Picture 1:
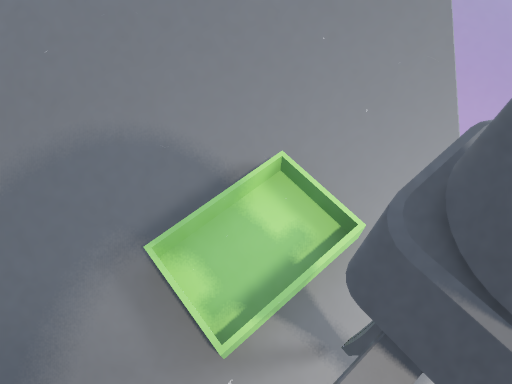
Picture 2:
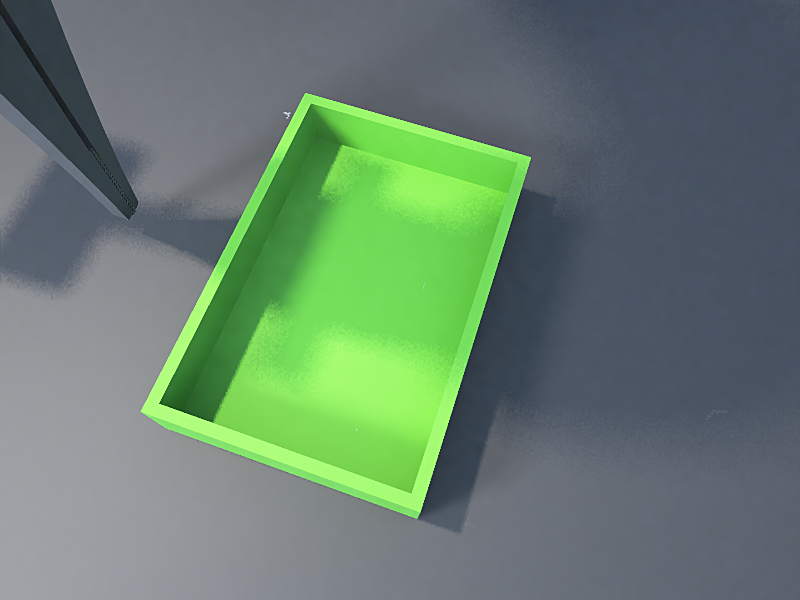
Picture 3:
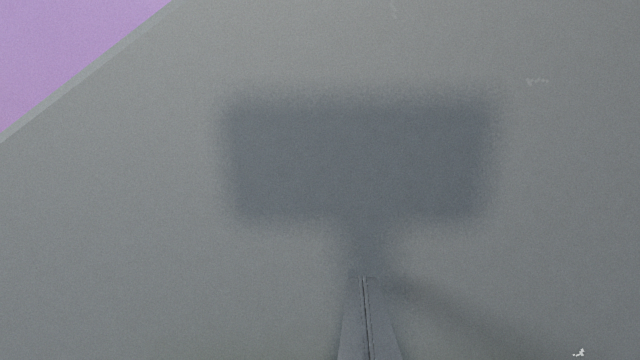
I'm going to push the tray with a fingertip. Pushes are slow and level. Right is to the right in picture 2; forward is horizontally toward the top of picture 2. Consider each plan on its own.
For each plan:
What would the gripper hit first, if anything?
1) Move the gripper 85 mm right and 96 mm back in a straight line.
The tray
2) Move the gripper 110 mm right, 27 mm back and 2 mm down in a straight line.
The tray
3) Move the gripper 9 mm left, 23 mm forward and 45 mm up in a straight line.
Nothing
